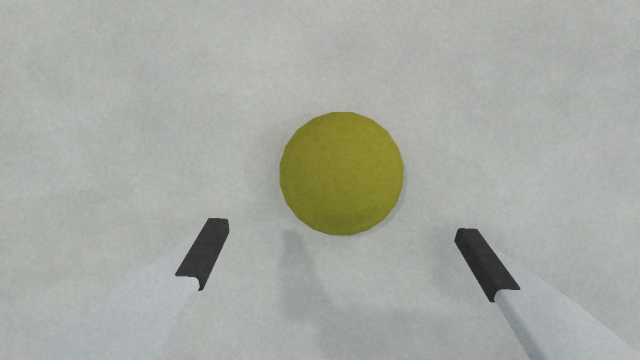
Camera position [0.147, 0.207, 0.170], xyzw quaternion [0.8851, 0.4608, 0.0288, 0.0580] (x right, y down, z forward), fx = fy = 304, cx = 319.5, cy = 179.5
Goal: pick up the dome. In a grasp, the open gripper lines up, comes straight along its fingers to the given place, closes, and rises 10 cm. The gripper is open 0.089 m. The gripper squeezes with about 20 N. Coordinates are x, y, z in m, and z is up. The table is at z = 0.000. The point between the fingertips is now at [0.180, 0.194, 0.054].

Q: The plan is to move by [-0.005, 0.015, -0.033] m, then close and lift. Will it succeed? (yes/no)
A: no

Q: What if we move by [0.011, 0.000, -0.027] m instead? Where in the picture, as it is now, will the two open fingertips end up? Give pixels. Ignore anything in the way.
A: [259, 227] and [442, 235]

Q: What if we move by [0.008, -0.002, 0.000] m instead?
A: [237, 243] and [461, 252]

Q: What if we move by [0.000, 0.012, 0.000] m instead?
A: [253, 208] and [481, 217]
